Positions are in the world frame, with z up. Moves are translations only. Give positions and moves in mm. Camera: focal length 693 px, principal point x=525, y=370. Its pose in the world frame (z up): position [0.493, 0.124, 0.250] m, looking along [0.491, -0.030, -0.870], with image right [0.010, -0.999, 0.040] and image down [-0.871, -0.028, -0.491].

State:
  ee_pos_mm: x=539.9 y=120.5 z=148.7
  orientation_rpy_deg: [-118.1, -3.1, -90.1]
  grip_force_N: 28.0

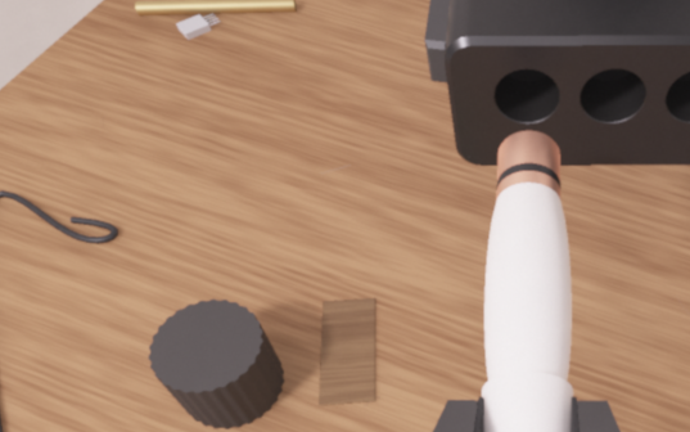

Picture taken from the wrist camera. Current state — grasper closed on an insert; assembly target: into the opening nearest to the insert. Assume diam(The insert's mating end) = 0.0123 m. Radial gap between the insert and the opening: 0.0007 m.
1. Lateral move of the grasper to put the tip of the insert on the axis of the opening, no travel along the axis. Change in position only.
x=0.0 y=0.5 z=-0.2
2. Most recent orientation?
[-118.1, -3.1, -90.1]
